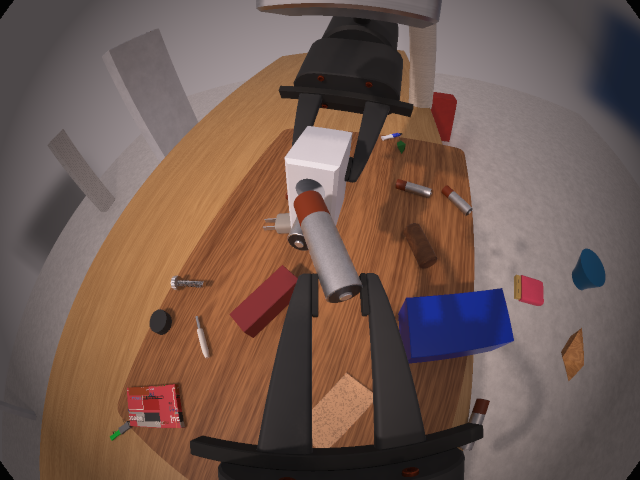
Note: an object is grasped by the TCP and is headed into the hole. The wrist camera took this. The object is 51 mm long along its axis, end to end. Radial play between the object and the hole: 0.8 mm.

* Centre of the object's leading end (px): (307, 201)
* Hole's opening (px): (310, 191)
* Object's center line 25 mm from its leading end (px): (324, 241)
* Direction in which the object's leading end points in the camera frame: [-0.30, -0.76, 0.57]
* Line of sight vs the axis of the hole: 44°
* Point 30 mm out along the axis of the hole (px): (290, 234)
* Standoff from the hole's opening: 10.9 mm
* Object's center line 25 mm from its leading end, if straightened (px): (290, 241)
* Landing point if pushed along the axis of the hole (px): (314, 187)

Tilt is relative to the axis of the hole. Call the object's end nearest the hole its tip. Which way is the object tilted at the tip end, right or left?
Left

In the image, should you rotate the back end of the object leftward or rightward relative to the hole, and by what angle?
Leftward, 31°

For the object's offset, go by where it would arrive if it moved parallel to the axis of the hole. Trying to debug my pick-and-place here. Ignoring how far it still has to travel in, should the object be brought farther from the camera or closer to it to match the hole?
Farther

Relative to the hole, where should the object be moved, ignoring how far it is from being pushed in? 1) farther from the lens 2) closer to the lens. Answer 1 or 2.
1
